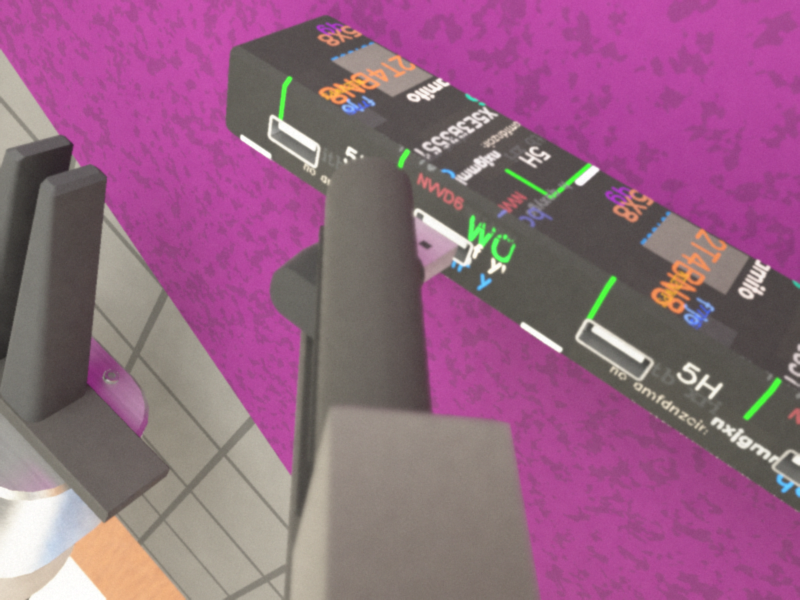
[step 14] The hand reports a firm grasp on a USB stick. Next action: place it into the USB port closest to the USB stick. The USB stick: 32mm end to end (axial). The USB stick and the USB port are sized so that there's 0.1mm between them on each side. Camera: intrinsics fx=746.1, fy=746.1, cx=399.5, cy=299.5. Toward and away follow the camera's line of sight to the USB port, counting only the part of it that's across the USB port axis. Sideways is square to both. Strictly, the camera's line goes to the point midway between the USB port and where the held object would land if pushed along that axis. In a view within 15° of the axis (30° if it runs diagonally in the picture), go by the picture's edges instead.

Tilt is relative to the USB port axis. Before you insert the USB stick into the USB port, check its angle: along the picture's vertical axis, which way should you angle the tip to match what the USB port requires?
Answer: Up
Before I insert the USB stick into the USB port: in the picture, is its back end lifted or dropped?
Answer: Lifted
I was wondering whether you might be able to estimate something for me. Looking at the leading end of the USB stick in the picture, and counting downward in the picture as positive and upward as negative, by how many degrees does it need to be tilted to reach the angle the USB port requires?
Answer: -4°
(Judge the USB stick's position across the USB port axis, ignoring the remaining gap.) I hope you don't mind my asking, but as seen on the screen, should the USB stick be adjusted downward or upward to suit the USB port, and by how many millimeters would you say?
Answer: Downward, 1.6 mm
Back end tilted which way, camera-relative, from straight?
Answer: Toward the camera.
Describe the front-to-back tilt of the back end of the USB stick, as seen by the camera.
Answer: Leaning toward the camera
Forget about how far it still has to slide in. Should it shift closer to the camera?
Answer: No
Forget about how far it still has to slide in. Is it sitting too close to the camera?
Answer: Yes
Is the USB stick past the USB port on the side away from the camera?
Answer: No
